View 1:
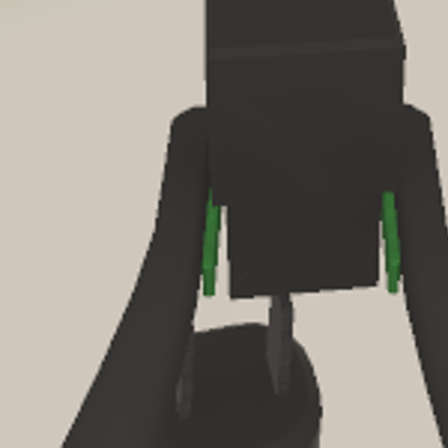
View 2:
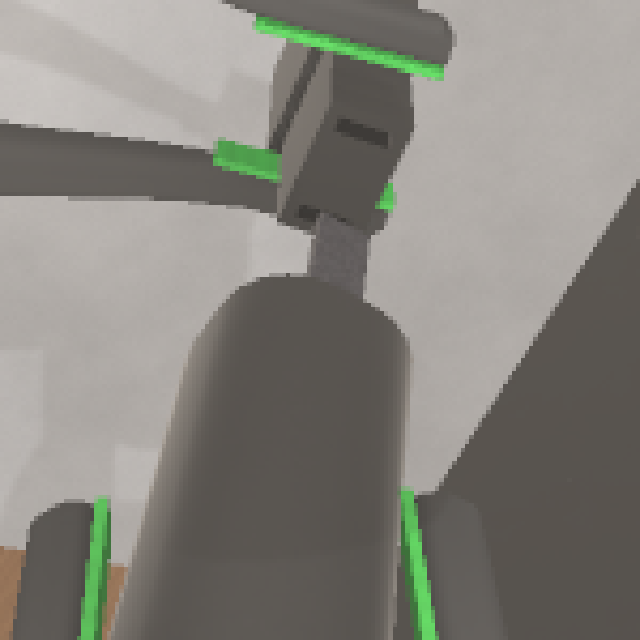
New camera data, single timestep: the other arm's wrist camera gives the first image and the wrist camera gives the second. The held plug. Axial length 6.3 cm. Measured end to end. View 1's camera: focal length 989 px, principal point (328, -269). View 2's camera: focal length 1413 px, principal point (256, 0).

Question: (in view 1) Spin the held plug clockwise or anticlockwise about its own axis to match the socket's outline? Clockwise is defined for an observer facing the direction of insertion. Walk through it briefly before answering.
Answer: Across its tip, its midline runs from (178, 307) to (288, 287)
Matched to the socket, that would run from (178, 299) to (290, 294)
So it's rolled about 9° clockwise
Answer: Anticlockwise
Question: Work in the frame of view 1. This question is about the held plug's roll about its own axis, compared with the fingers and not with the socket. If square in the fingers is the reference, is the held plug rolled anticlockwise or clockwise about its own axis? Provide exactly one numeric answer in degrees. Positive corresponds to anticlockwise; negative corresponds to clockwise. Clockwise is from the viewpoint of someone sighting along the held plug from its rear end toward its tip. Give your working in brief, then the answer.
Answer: Across its tip, its midline runs from (178, 307) to (288, 287)
Square in the fingers, that would run from (182, 282) to (287, 312)
So it's rolled about 30° clockwise
Answer: -30
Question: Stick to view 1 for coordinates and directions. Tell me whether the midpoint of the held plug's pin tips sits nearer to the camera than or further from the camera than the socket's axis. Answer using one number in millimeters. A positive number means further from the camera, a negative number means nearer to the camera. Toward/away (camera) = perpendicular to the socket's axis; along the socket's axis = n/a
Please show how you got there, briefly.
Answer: View 1: tip at (234, 297), socket at (300, 256)
View 2: tip at (315, 263), socket at (344, 176)
Let g be the gap along the axis, d the offset away from view 1's camera, and s the offset to the right in view 1
s ≈ -8.5 mm
In view 1 it looks 4.5 mm out along the axis: 0.62 g - 0.78 d - 0.04 s = 4.5
In view 2 it looks 9.9 mm out along the axis: 0.55 g + 0.29 d - 0.79 s = 9.9
Solving: g = 6.1 mm, d = -0.5 mm
Answer: -0.5
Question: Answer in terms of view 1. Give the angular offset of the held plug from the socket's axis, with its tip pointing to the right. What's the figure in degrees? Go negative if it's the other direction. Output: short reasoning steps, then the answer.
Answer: Tip at (234, 297)
20 mm back along its center line: (228, 410)
If it were straight, that would be at (238, 398)
The difference has a component of 9.6 px to the left
At about 7.47 px/mm, that's 9.6 / 7.47 = 1.3 mm
Its rear end leans asin(1.3 / 20) = 4° that way, so its tip points to the right
Answer: 4
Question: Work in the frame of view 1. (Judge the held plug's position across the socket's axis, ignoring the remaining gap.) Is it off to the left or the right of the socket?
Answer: left
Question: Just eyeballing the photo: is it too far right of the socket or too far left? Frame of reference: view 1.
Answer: It's too far left.
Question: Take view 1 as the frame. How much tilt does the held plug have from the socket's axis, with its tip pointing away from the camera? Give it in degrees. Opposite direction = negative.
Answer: 5
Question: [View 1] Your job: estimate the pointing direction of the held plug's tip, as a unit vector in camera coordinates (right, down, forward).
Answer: [0.07, -0.94, -0.32]
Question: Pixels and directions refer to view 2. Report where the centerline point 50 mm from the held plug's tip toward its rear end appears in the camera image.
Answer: (249, 636)
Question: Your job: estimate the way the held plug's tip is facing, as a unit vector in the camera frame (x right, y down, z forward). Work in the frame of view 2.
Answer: [0.15, -0.47, 0.87]
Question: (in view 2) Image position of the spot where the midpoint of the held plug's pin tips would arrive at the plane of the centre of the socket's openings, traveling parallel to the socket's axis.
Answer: (316, 231)
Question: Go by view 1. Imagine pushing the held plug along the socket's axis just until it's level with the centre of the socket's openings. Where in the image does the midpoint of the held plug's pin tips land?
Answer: (233, 263)
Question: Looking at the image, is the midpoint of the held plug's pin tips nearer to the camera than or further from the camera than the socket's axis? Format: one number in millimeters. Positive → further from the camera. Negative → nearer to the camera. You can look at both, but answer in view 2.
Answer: 7.8
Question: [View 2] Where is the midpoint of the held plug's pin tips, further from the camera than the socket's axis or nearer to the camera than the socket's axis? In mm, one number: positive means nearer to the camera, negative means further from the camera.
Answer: -7.8
